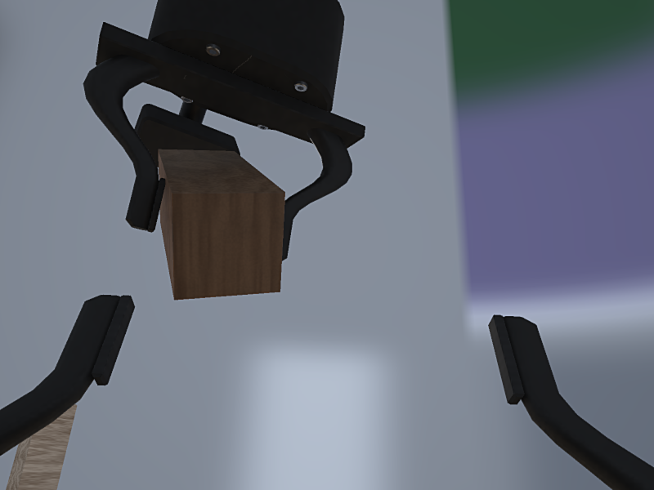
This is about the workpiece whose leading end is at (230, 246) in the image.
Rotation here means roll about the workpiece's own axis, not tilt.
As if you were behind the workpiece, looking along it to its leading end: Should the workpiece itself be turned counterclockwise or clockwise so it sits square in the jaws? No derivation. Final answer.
Counterclockwise

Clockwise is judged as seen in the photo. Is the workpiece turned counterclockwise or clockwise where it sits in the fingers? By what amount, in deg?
Counterclockwise, 17°
